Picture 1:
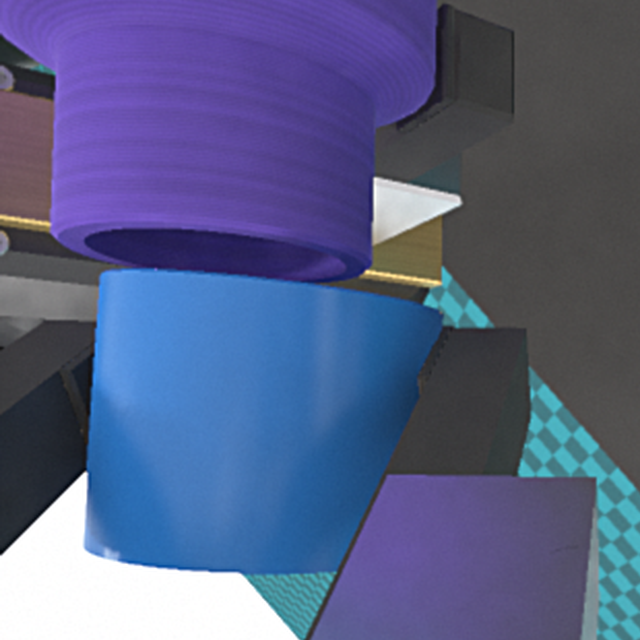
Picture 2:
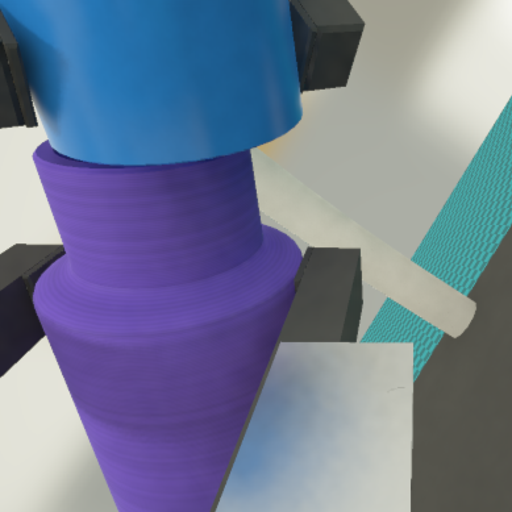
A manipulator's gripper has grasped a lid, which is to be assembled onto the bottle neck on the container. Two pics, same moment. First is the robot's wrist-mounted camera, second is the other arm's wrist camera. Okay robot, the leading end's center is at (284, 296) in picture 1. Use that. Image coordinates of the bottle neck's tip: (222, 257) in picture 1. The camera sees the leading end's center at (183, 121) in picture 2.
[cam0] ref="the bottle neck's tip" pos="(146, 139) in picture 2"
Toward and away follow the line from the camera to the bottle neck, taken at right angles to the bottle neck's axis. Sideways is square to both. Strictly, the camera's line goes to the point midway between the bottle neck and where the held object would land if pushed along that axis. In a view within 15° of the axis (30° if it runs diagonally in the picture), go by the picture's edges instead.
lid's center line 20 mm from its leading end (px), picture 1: (272, 457)
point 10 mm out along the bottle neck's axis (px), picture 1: (220, 342)
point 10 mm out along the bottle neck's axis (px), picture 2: (130, 75)
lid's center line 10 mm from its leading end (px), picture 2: (166, 55)
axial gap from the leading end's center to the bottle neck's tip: 3.4 mm
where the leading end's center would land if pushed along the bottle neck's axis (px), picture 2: (187, 142)
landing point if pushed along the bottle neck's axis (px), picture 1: (285, 269)

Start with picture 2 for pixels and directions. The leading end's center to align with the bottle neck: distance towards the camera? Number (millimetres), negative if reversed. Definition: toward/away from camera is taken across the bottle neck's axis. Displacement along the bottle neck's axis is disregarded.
-4.4

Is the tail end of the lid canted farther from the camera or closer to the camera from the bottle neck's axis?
closer

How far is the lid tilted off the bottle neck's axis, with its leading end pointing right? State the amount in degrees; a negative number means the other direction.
3

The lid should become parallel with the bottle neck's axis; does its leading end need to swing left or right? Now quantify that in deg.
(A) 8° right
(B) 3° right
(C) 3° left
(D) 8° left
C

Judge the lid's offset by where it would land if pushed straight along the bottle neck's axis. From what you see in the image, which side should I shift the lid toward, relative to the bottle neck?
The left
